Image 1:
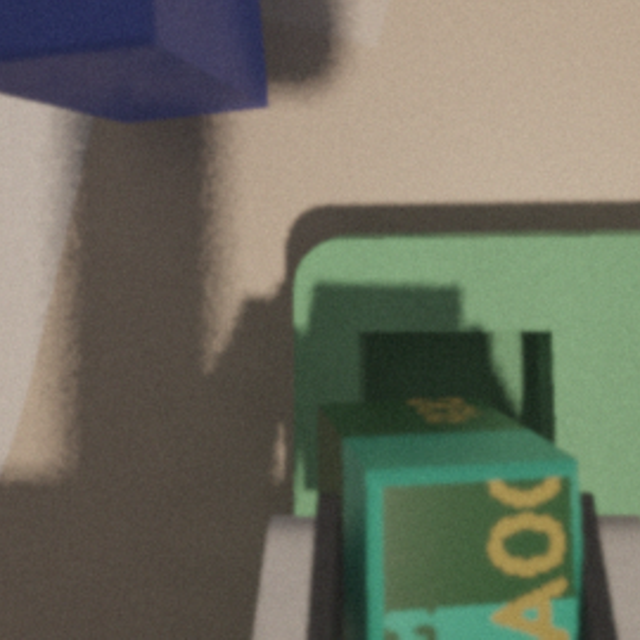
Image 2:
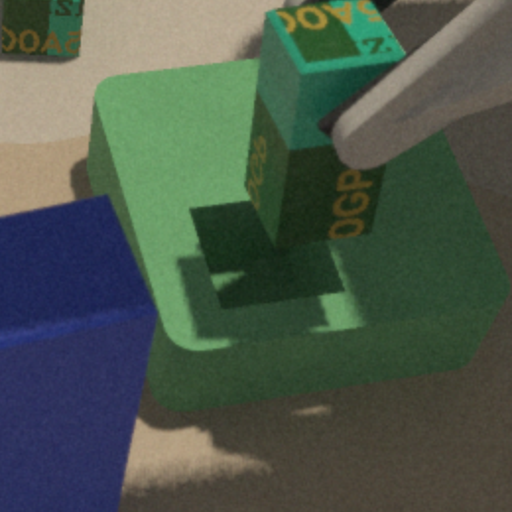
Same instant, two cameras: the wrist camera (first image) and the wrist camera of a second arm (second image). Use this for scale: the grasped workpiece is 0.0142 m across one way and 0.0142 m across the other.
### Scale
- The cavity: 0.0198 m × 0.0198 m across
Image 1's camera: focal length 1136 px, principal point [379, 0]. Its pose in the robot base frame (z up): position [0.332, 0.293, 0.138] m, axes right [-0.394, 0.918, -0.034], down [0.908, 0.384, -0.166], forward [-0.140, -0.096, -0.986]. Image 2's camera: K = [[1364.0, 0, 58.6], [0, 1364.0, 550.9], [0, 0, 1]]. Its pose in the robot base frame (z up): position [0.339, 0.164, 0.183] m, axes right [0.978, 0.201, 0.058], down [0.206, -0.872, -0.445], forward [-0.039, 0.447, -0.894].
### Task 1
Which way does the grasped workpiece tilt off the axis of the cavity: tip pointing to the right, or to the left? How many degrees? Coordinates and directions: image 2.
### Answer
right, 6.9 degrees
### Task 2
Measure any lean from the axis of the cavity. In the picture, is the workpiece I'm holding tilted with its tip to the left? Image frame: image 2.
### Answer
No
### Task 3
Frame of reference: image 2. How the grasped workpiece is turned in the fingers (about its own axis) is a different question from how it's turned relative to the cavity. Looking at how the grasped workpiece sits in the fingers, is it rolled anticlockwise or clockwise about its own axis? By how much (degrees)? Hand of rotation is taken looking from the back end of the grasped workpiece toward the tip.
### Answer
anticlockwise, 0.1 degrees
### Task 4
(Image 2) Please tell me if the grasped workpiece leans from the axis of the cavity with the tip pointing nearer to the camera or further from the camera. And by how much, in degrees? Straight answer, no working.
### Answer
nearer, 9.4 degrees
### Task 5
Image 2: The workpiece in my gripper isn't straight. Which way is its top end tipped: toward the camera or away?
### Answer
Away from the camera.
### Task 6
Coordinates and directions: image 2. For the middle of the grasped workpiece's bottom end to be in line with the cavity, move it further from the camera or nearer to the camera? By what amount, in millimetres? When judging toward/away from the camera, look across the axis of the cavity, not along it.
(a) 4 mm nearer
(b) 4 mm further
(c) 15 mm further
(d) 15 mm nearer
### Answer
b
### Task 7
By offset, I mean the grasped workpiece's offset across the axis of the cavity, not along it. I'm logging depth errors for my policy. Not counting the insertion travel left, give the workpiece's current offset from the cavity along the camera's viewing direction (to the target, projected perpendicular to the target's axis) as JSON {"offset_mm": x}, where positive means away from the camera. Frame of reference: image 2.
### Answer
{"offset_mm": -4}
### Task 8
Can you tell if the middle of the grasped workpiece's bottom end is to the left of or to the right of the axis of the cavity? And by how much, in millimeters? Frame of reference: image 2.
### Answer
right, 4 mm
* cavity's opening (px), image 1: [457, 432]
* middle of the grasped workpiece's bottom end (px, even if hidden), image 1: [396, 483]
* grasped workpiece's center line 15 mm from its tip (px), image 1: [433, 528]
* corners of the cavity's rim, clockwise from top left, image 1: [358, 332], [552, 330], [559, 536], [360, 537]
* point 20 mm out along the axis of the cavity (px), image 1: [465, 482]
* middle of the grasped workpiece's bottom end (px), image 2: [305, 214]
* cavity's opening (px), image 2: [265, 249]
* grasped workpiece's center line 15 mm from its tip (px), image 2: [320, 124]
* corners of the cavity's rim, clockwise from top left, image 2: [188, 208], [307, 192], [345, 291], [221, 309]
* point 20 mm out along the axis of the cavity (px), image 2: [293, 158]
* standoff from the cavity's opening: 15 mm
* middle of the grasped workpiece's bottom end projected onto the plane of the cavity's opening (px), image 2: [284, 278]
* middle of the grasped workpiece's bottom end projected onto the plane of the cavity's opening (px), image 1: [399, 446]
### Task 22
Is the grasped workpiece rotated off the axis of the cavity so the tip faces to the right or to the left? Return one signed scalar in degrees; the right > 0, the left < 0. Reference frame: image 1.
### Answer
-11.6
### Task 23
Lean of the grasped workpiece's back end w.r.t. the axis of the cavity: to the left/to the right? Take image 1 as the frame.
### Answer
right
